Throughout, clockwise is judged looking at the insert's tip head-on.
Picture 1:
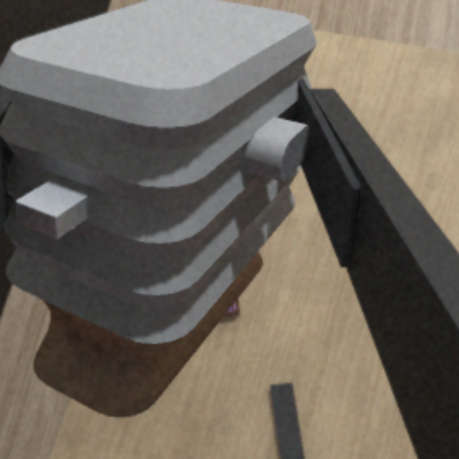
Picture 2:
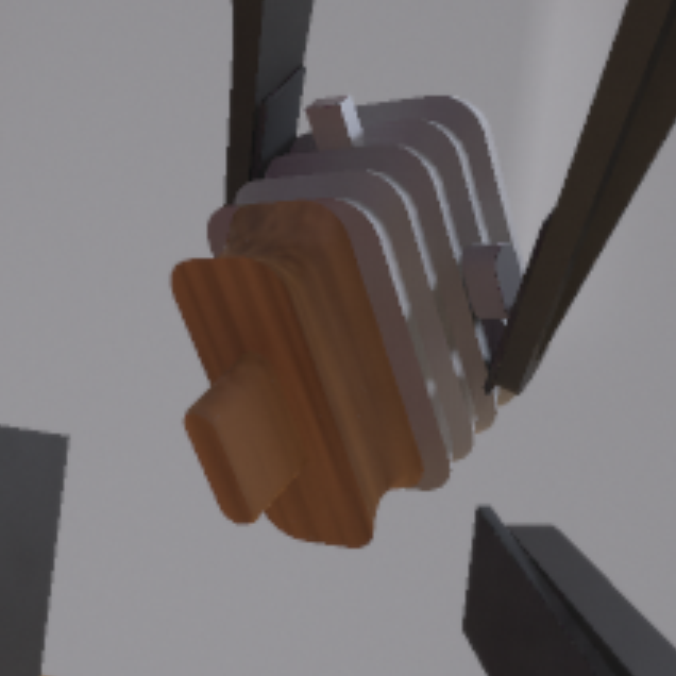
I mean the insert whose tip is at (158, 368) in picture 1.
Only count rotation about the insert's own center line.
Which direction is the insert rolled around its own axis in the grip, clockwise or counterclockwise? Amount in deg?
counterclockwise, 31°
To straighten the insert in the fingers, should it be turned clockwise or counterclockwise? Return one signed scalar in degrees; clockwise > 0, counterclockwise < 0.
31
